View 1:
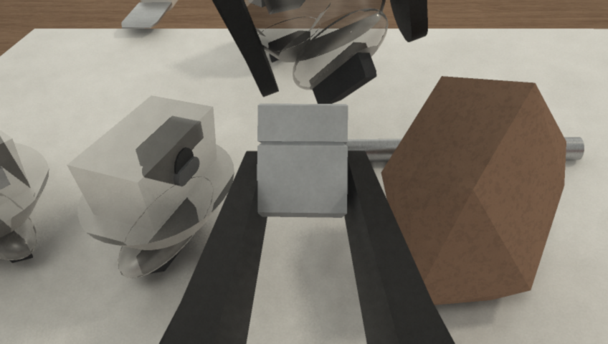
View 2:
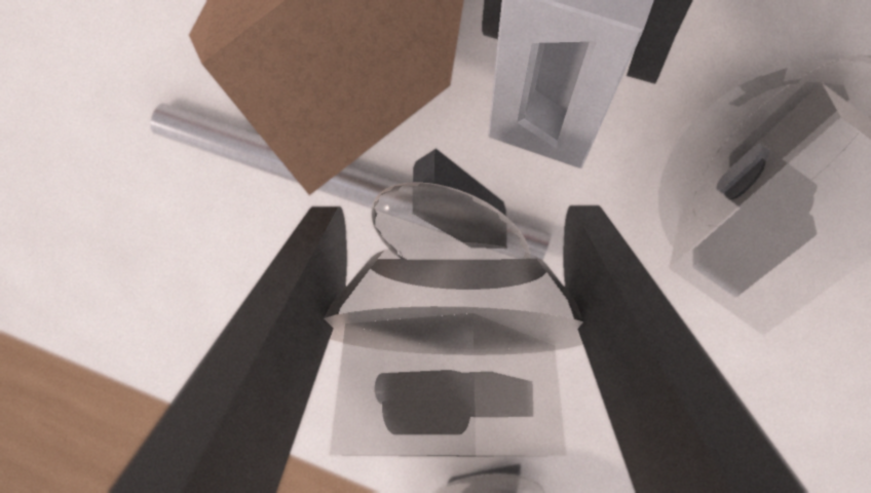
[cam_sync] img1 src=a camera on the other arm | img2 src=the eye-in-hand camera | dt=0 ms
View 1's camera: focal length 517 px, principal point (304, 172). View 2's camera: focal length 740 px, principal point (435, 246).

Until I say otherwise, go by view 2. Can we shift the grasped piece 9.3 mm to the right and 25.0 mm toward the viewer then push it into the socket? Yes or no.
No. Tilt the grasped piece's tail end 21 degrees to the left, pivoting on its tip. Roll it 25 degrees clockwise, as seen from its tail end. Then make that move, and guide it straight in.
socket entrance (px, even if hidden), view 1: (307, 115)
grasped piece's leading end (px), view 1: (349, 91)
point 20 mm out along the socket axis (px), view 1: (308, 37)
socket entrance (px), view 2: (549, 95)
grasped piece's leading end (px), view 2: (458, 179)
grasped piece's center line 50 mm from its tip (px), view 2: (459, 452)
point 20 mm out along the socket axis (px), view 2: (507, 205)
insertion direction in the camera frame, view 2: [0.36, -0.90, 0.25]
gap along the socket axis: 9.9 mm
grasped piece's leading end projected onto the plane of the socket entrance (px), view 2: (476, 135)
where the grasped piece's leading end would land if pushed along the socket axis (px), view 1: (349, 124)
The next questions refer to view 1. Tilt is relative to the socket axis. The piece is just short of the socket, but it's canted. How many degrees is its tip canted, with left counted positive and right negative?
-21°
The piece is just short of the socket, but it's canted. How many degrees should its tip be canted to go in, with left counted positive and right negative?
+21°
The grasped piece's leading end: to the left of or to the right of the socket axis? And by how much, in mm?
right, 11.6 mm
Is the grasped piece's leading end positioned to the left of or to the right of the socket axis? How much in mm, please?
right, 11.6 mm
